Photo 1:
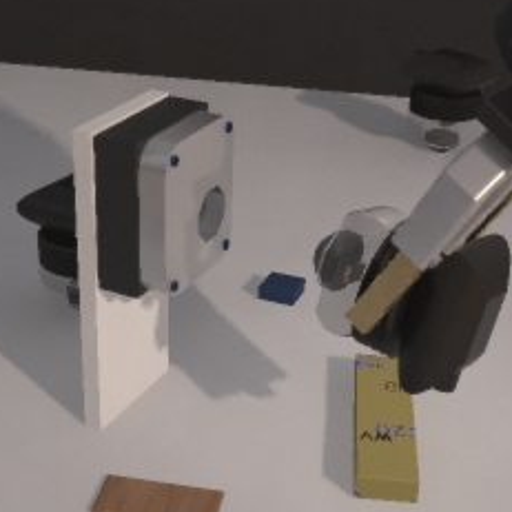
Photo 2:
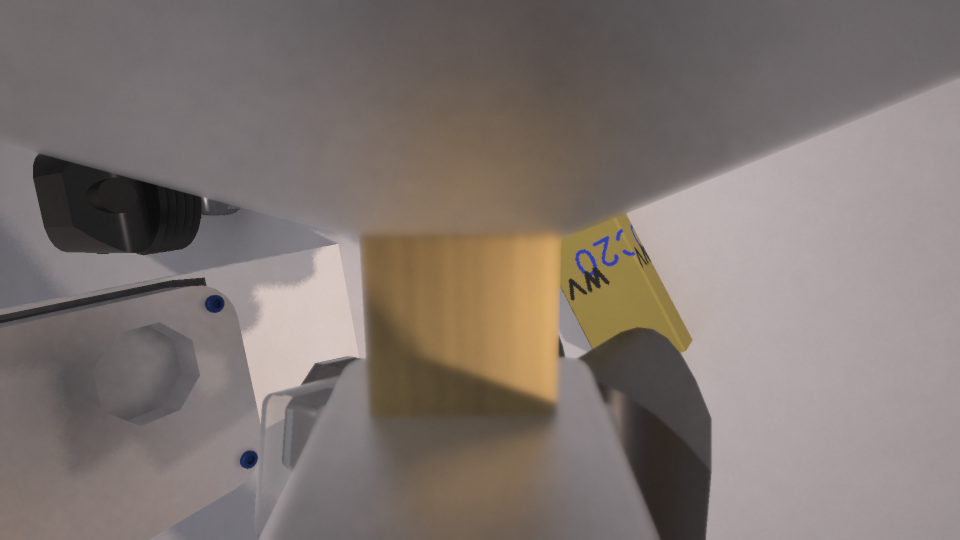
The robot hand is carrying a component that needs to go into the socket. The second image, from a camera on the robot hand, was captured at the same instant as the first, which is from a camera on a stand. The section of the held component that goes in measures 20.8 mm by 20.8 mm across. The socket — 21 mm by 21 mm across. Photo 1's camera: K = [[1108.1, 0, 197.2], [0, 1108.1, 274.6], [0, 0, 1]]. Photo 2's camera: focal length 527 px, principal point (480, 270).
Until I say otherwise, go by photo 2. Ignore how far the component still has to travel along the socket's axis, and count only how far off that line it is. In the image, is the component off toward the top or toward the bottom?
Bottom
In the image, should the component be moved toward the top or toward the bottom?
Top
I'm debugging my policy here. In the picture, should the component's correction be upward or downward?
Upward
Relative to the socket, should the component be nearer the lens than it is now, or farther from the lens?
Nearer
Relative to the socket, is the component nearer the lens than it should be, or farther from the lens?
Farther
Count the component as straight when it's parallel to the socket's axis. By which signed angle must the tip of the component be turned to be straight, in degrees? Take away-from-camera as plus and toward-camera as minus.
+10.5°
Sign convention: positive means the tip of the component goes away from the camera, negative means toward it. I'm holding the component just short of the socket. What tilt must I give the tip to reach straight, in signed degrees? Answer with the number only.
10.5
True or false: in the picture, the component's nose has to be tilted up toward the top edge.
False
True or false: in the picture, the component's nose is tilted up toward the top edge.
True
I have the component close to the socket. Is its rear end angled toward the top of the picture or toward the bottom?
Bottom
